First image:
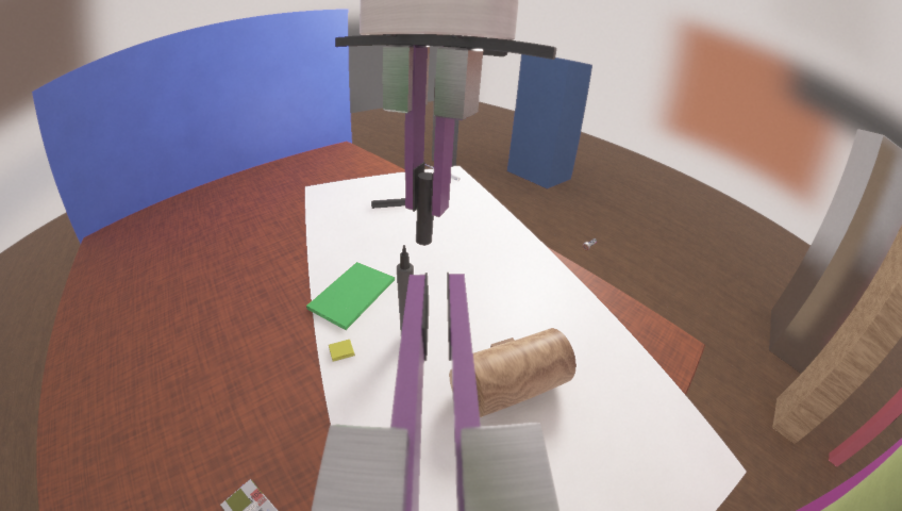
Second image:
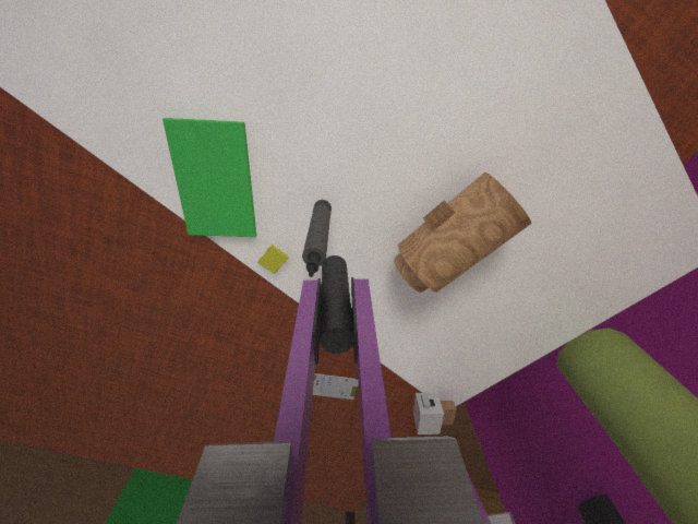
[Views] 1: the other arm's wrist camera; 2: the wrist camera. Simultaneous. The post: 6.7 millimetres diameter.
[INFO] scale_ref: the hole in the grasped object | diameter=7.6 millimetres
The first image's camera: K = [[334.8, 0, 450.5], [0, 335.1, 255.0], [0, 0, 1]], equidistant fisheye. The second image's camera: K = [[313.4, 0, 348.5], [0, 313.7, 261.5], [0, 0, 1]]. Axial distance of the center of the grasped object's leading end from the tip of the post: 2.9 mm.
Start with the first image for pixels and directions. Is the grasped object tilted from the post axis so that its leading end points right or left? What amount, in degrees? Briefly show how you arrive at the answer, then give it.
Leading end at [423, 241]
30 mm back along its center line: [426, 199]
If it were straight, that would be at [424, 198]
The difference has a component of 1.9 px right
At about 1.71 px/mm, that's 1.9 / 1.71 = 1.1 mm
Its rear end leans asin(1.1 / 30) = 2° that way, so its leading end points left
So: Left, 2 degrees

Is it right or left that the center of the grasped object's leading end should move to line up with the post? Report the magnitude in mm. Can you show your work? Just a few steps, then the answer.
Leading end at [423, 241], post at [404, 245]
Gap along the axis ≈ 2.9 mm
Pushed straight on, it lands at [423, 244]
Its miss has a component of 19.6 px right
Scale that way ≈ 1.57 px/mm
Offset = 19.6 / 1.57 = 12.5 mm
So: Left, 12.5 mm

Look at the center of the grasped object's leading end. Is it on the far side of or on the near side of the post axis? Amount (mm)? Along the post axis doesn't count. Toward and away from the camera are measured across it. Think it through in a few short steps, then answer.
The first image: leading end at [423, 241], post at [404, 245]
The second image: leading end at [334, 265], post at [311, 275]
Let g be the gap along the axis, d the offset away from the first image's camera, and s the offset to the right in the first image
s ≈ 12.5 mm
In the first image it looks 2.5 mm out along the axis: 0.82 g + 0.57 d - 0.02 s = 2.5
In the second image it looks -5.7 mm out along the axis: 0.54 g - 0.64 d - 0.55 s = -5.7
Solving: g = 2.9 mm, d = 0.6 mm
So: Far side, 0.6 mm
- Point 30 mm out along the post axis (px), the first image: [402, 203]
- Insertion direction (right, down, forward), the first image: [-0.05, 0.80, 0.59]
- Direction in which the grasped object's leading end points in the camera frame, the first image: [-0.09, 0.79, 0.61]
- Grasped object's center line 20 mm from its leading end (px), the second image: [335, 293]
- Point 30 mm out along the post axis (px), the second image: [303, 319]
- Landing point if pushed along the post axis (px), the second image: [334, 262]
